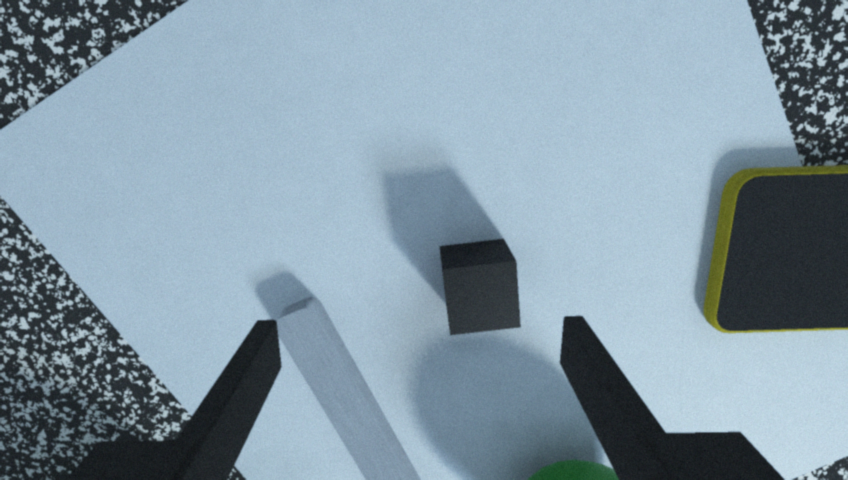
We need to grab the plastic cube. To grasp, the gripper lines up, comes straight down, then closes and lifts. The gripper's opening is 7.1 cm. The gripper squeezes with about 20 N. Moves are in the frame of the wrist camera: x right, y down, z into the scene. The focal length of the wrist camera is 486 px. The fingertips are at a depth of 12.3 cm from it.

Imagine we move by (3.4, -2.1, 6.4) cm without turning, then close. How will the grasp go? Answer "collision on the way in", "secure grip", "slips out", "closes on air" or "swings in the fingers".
secure grip

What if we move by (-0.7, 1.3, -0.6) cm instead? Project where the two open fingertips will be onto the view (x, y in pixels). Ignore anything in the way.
(242, 403) and (537, 399)

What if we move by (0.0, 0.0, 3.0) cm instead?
(307, 322) and (532, 319)
